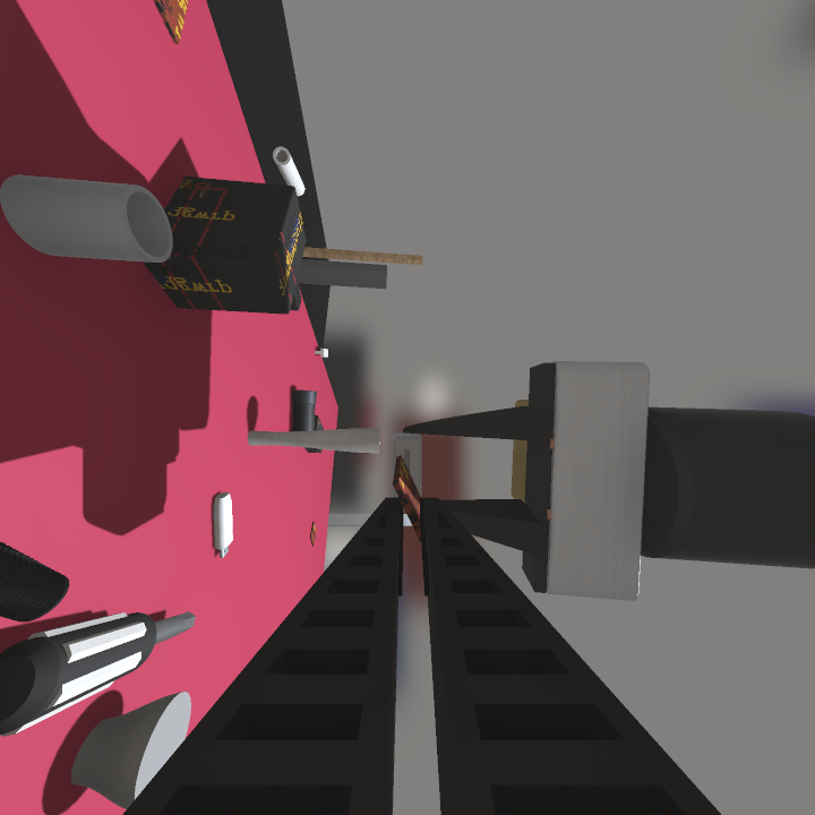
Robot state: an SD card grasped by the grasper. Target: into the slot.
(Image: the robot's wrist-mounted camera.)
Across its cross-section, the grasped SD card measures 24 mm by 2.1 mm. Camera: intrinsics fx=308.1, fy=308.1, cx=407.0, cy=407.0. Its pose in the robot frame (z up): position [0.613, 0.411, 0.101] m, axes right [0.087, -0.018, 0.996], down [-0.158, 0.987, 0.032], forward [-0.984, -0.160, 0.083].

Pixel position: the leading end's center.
[411, 482]
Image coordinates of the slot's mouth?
[406, 476]
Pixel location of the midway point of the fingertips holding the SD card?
[411, 506]
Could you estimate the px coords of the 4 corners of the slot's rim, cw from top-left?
[403, 450], [409, 450], [409, 502], [403, 502]
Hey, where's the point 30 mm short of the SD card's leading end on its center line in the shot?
[412, 515]
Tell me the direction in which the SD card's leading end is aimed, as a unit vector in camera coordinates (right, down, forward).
[0.00, -0.10, 1.00]
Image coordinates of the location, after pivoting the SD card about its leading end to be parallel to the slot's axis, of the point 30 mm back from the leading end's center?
[412, 509]
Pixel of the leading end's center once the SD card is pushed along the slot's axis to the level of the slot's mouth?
[410, 470]
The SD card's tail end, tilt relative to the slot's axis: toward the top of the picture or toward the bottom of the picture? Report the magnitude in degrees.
Down, 4°
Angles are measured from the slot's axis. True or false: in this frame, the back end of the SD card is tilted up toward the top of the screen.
False
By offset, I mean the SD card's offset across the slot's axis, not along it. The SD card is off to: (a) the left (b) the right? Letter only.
b
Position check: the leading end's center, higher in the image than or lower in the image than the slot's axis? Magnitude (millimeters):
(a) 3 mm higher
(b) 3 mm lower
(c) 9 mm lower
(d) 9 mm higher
a
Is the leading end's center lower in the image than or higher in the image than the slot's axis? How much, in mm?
Higher, 3 mm
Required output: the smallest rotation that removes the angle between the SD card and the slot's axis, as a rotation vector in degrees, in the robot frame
[0, 0, -4]
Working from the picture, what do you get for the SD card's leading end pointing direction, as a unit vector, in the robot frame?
[-0.96, -0.25, 0.08]
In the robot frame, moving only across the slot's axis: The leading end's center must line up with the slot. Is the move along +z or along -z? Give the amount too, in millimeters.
-z, 2 mm
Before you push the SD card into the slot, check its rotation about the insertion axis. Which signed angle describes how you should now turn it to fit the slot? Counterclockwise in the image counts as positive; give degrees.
-25°
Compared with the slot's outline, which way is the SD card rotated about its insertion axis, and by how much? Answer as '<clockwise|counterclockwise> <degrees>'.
counterclockwise 25
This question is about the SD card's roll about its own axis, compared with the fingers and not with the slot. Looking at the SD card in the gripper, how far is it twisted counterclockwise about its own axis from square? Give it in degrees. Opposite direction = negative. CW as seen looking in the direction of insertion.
25
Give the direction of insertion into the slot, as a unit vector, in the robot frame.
[-0.98, -0.19, 0.08]
